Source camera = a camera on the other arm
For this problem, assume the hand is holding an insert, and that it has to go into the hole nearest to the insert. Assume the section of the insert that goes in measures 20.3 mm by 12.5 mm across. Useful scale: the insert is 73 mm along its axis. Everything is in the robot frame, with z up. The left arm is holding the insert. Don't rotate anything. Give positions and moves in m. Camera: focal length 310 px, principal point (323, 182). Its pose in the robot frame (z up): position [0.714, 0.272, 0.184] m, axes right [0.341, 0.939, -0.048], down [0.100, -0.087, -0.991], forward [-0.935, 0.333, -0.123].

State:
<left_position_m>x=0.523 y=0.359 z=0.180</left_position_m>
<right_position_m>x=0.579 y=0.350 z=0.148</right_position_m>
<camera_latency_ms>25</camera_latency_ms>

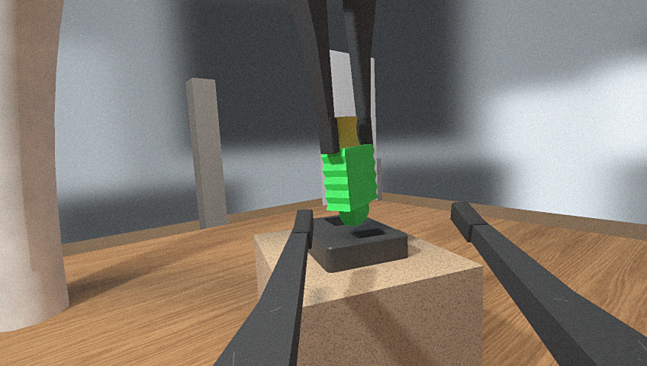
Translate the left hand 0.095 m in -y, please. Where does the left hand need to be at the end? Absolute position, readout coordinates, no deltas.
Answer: x=0.523 y=0.264 z=0.180
